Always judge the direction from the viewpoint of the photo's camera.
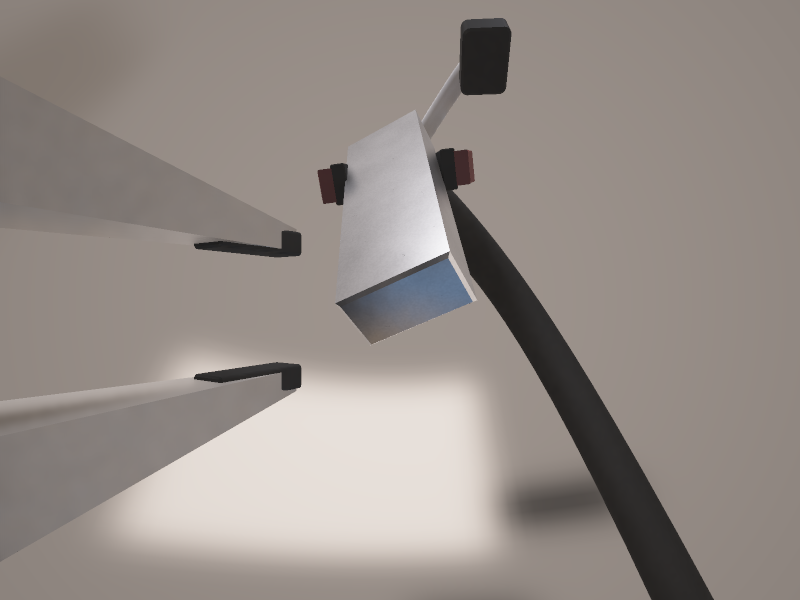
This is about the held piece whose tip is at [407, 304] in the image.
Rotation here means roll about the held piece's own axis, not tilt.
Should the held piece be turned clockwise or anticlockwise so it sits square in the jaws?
clockwise
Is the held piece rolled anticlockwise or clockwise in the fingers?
anticlockwise
